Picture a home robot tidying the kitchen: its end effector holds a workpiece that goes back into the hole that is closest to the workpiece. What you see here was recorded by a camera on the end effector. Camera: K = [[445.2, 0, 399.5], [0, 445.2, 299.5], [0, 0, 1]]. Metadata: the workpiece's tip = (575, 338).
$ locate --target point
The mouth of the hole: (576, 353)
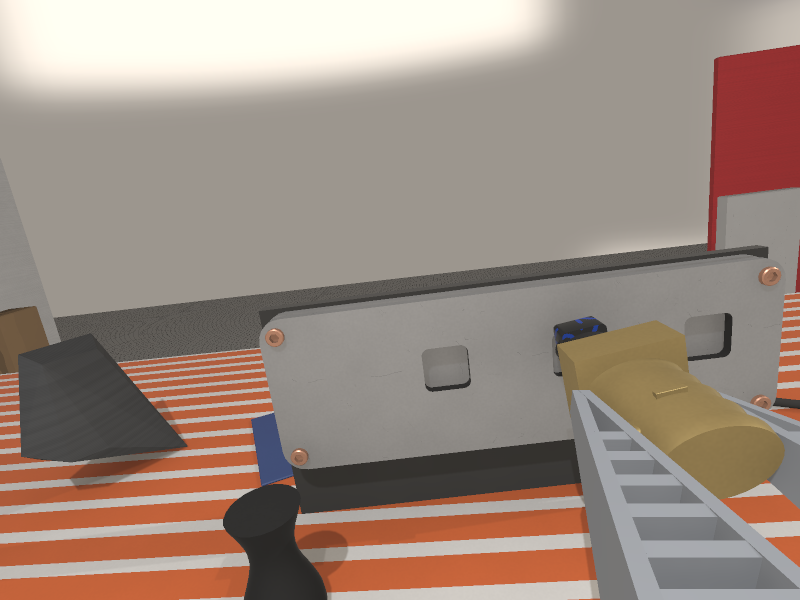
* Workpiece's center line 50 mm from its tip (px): (671, 422)
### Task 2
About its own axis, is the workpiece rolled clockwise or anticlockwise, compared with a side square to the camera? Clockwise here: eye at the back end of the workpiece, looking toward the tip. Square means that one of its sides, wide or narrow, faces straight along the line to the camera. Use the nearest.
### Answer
Clockwise
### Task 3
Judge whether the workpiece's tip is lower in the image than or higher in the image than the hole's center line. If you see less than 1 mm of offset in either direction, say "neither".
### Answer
Higher
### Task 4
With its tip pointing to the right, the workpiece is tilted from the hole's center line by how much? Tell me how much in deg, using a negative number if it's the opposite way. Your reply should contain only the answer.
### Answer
0
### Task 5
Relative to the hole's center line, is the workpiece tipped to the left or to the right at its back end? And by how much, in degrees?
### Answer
0°
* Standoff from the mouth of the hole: 1.3 mm
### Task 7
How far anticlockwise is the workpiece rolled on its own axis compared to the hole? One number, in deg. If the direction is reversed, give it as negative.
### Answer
+8
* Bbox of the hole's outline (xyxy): [551, 328, 599, 377]
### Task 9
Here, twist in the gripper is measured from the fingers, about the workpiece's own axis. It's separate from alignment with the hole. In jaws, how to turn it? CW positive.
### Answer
+15°
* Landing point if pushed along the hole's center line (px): (574, 337)
